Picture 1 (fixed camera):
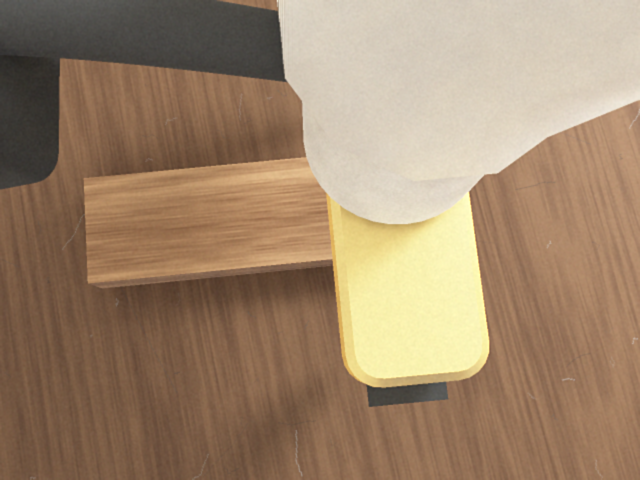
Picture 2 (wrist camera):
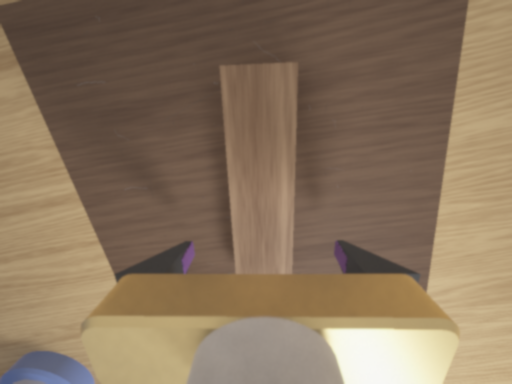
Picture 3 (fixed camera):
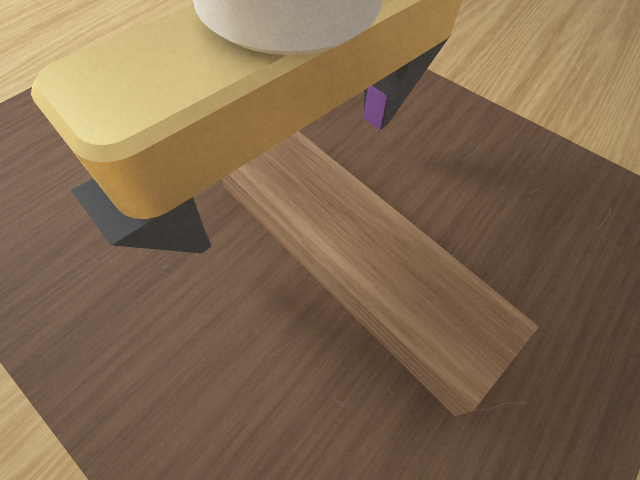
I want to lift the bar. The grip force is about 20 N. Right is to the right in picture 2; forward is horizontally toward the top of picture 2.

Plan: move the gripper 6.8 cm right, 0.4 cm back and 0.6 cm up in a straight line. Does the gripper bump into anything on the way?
No
